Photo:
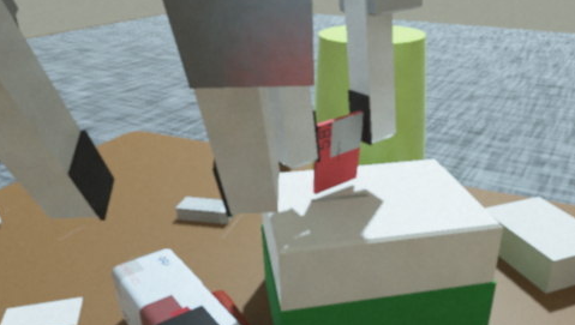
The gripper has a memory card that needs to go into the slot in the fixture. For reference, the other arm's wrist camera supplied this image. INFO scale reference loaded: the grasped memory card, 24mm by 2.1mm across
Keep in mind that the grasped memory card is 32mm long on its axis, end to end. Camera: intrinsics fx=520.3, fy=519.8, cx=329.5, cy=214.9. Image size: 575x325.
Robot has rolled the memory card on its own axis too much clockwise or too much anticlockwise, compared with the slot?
anticlockwise
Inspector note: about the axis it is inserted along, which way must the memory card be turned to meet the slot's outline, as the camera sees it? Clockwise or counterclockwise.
clockwise
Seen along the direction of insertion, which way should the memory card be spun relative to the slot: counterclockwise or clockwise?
It should be spun clockwise.
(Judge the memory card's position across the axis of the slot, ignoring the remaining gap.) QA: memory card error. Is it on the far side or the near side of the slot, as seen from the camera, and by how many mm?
Far side, 7 mm
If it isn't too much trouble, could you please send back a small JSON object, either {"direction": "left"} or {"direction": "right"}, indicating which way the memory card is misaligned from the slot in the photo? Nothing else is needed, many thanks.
{"direction": "left"}
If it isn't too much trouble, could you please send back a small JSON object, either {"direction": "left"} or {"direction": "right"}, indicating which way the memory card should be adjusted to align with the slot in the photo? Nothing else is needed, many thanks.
{"direction": "right"}
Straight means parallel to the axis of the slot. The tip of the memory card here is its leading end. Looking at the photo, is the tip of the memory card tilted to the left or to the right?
To the left.
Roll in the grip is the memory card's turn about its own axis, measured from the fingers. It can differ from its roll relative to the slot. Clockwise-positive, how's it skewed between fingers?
-7°
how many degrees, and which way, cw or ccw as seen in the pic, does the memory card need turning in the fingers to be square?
7° cw
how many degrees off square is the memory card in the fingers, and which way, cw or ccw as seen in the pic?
7° ccw
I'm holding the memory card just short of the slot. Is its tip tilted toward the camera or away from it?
Away from the camera.
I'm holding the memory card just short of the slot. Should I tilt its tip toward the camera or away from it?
Toward the camera.
